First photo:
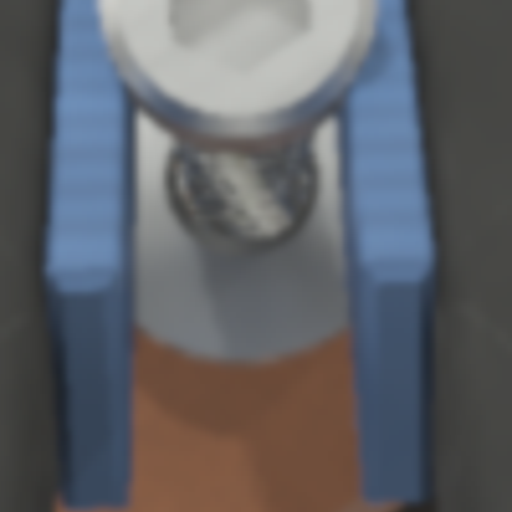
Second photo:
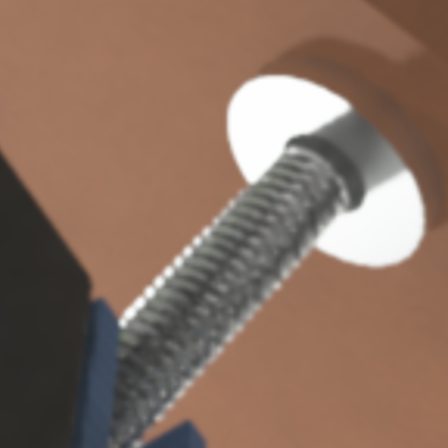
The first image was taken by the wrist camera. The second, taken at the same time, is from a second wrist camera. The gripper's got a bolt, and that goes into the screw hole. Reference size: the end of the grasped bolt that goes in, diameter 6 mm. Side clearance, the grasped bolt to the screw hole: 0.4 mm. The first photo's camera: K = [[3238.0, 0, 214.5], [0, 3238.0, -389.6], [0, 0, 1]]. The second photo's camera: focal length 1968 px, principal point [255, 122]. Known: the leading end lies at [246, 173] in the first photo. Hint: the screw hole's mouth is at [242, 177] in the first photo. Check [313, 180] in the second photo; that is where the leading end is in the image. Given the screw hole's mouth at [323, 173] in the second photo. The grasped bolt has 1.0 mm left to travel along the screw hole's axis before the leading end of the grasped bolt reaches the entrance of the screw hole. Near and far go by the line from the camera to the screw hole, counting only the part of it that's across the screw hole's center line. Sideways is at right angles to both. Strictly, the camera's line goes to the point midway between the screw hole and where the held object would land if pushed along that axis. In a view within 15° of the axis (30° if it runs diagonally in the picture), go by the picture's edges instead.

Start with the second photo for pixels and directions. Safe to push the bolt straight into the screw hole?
Yes. It's lined up and straight, so push it straight in.
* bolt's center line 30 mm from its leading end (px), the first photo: [239, 25]
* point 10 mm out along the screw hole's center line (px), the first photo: [240, 136]
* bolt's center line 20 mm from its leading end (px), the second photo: [126, 384]
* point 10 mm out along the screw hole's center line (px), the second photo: [235, 269]
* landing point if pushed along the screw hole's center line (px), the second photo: [322, 171]
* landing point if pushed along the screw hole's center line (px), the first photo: [246, 177]
